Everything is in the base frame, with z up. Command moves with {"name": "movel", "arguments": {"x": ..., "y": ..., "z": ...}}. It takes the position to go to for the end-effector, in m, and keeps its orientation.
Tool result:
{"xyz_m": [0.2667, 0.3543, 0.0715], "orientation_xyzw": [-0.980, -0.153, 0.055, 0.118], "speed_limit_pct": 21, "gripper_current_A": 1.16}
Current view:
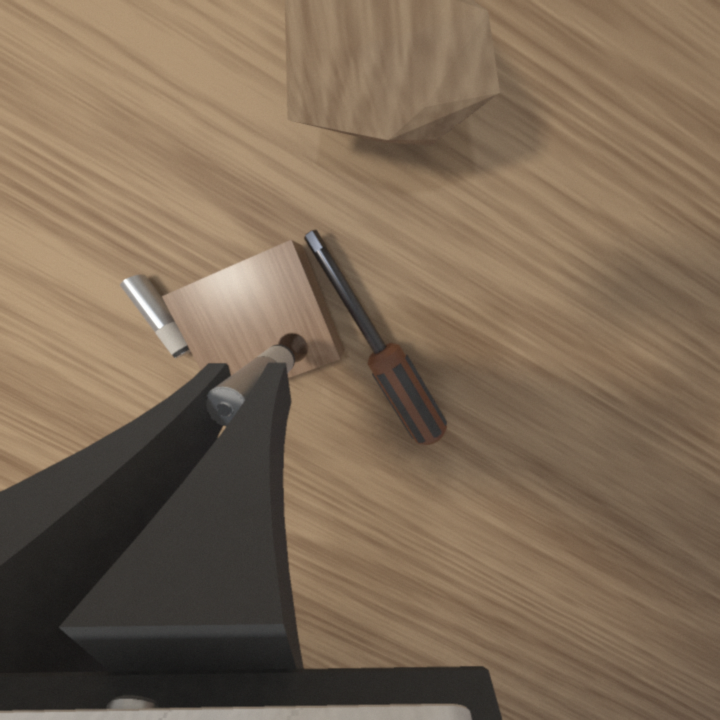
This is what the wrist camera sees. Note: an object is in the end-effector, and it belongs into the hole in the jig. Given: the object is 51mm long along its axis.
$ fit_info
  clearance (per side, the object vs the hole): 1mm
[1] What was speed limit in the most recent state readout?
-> 21%

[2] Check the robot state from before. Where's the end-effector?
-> [0.2667, 0.3543, 0.0715]
